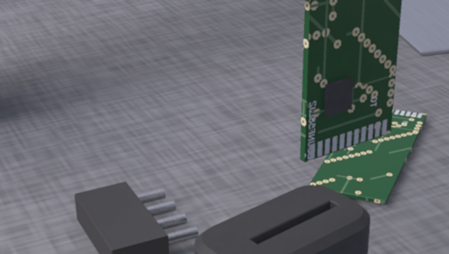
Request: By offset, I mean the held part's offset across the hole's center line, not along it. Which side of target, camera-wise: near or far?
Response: Far.
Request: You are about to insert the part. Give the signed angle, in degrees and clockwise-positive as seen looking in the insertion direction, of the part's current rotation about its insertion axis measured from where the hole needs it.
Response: +7°
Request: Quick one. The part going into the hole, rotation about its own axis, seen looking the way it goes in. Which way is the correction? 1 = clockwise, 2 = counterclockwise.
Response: 2
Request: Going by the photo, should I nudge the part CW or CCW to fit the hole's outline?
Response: Nudge it 7° CCW.
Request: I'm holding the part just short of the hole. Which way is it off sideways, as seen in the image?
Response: Right.
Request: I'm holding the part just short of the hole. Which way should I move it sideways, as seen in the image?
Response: Left.
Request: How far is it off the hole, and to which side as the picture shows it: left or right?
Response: 10 mm to the right
